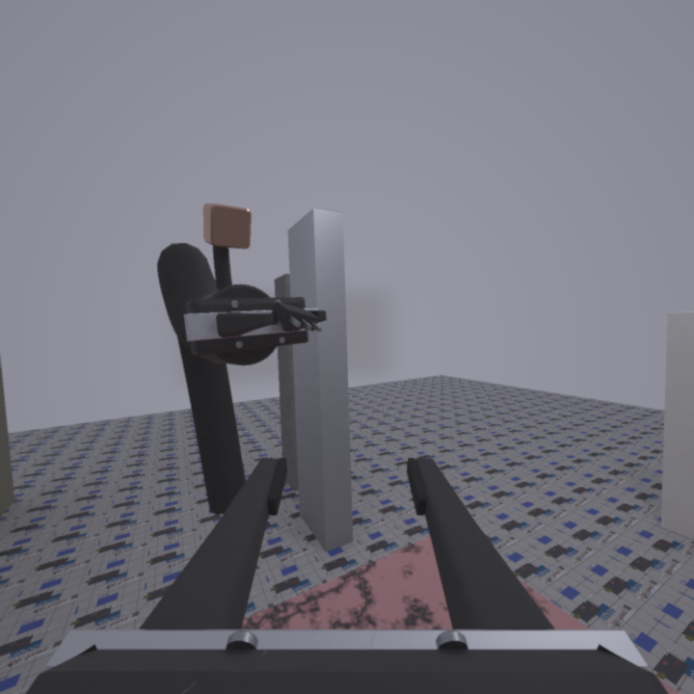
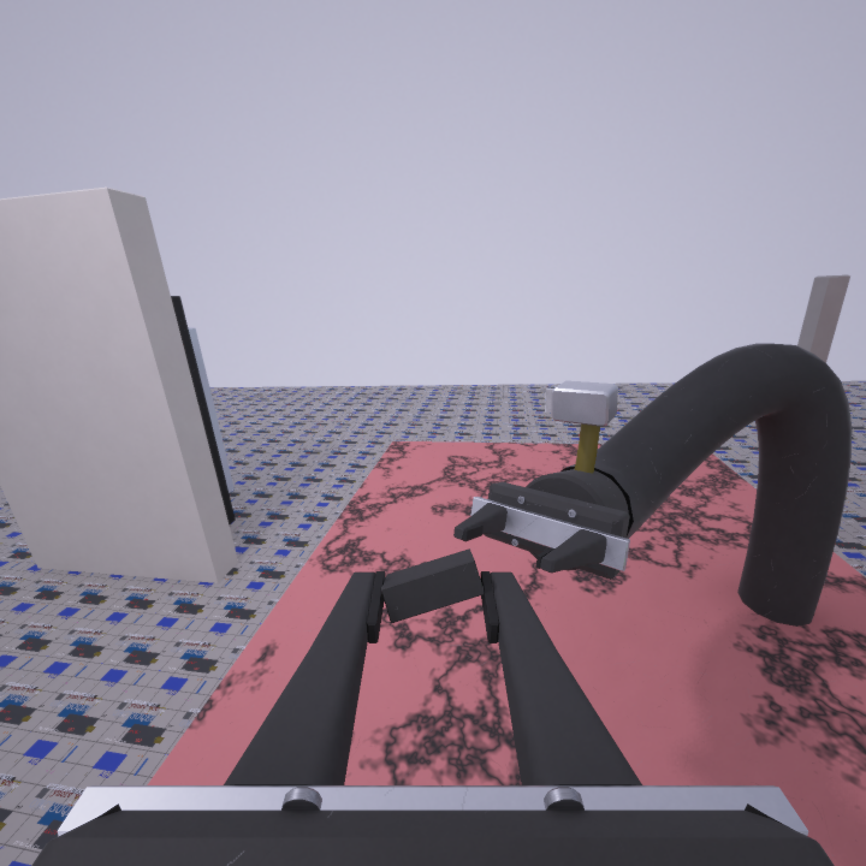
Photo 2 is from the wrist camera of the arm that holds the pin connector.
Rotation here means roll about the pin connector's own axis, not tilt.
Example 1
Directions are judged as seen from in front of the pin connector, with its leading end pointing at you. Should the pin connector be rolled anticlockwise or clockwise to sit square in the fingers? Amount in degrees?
Anticlockwise, 16.9°
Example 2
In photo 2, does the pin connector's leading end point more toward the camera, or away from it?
Away
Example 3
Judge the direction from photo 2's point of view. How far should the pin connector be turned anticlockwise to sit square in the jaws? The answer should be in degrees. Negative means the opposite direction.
-16.9
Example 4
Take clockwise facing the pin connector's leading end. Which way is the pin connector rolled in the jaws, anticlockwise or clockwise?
Clockwise
